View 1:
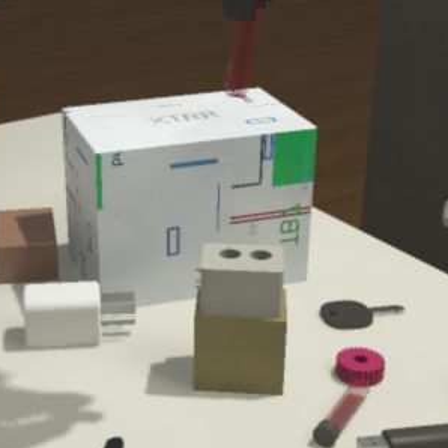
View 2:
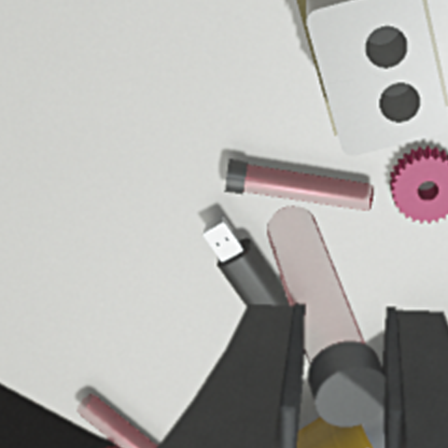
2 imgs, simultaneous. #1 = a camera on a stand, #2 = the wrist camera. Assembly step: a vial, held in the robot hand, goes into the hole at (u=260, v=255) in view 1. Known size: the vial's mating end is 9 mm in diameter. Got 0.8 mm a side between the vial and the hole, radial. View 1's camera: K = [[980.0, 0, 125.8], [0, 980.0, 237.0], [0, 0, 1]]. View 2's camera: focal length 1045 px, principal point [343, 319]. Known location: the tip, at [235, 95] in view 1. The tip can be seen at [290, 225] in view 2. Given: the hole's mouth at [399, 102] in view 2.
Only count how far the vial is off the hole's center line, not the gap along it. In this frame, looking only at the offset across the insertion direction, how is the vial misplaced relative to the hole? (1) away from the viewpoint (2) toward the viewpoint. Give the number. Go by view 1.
2

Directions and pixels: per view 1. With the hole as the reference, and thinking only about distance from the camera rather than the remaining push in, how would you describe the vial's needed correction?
Further from the camera

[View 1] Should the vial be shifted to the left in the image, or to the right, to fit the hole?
It should be shifted to the right.

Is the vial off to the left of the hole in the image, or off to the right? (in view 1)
It's off to the left.

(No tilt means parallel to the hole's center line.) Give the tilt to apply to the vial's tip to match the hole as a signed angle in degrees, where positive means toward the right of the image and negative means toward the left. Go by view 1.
+8°

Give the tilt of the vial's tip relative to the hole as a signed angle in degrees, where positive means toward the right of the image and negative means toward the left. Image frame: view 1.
-8°

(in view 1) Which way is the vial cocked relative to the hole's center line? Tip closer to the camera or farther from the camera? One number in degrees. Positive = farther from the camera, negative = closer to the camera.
-9

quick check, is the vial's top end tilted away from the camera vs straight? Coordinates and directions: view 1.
yes
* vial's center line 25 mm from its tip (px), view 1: [246, 35]
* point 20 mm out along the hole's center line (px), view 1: [262, 216]
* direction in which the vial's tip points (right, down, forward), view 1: [-0.14, 0.95, 0.29]
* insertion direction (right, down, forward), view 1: [0.02, 0.91, 0.42]
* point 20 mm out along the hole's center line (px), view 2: [407, 131]
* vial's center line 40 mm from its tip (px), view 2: [341, 365]
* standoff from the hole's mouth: 85.2 mm
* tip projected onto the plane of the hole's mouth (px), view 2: [291, 75]
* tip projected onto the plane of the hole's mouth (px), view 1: [230, 277]

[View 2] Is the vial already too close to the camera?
Yes

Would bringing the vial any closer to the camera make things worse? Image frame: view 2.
Yes

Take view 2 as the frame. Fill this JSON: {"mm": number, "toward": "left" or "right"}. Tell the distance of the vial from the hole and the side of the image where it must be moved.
{"mm": 25.8, "toward": "right"}

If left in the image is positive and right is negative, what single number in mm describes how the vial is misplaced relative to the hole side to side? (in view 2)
+25.8 mm
